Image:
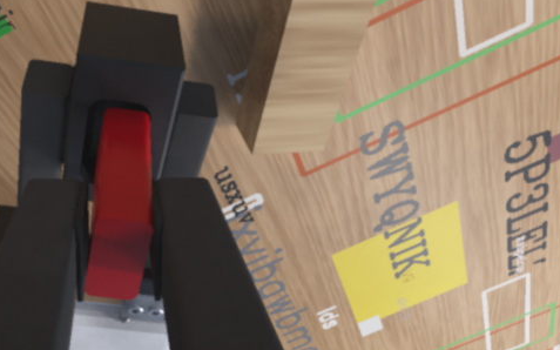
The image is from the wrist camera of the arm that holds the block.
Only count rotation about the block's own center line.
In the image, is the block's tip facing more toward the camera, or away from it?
Away

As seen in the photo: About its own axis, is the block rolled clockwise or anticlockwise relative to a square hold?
Clockwise
